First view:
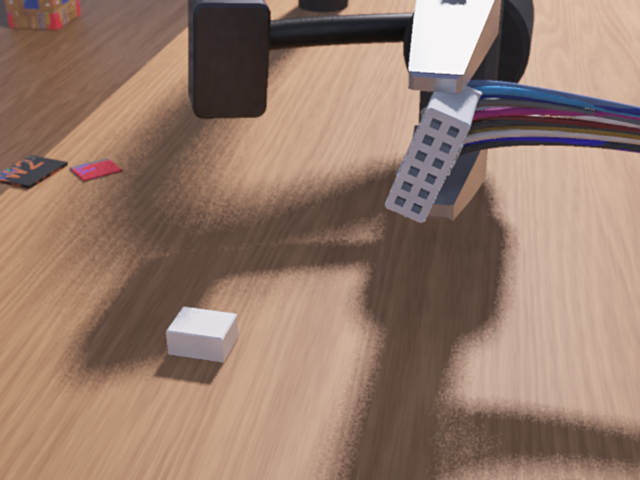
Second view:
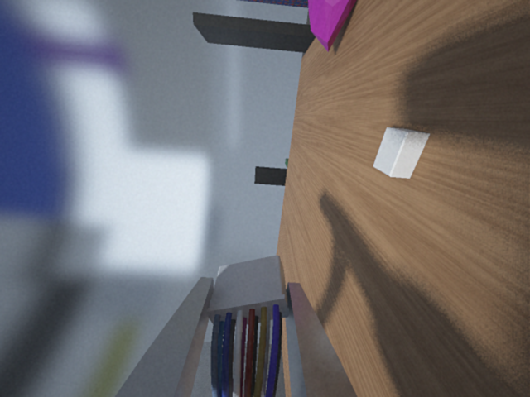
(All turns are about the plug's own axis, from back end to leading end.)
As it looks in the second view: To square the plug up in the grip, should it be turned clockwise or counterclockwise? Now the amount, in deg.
20° clockwise
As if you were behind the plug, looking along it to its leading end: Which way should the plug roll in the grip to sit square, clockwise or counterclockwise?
clockwise
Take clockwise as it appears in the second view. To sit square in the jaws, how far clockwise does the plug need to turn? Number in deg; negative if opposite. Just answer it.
20
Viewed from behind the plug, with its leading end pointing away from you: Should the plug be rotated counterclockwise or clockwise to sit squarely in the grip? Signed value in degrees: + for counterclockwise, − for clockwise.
-20
